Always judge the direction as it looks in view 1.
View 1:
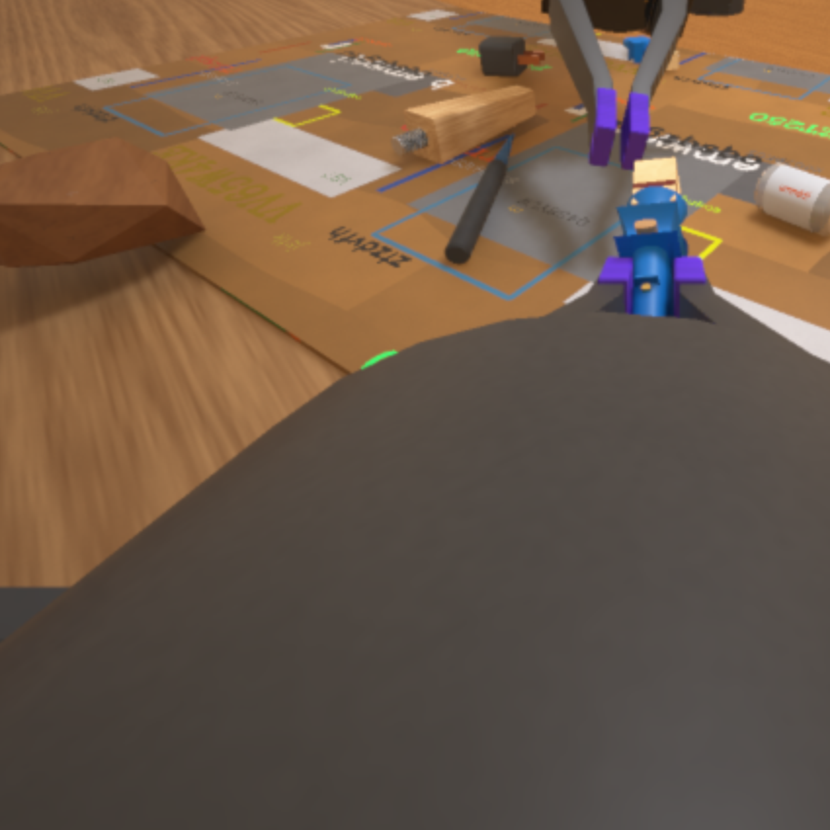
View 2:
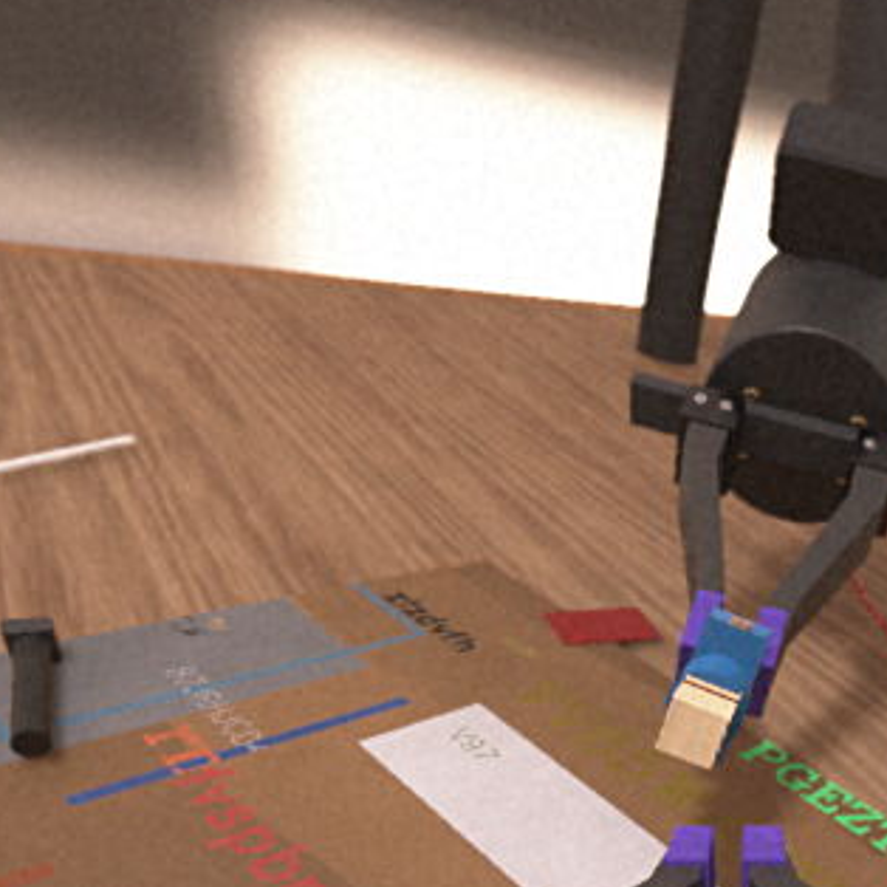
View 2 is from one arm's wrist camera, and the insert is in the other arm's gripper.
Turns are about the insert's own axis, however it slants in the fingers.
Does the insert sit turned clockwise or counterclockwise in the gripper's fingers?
counterclockwise
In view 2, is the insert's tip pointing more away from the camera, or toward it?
toward
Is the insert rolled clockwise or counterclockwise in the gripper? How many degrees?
7 deg counterclockwise
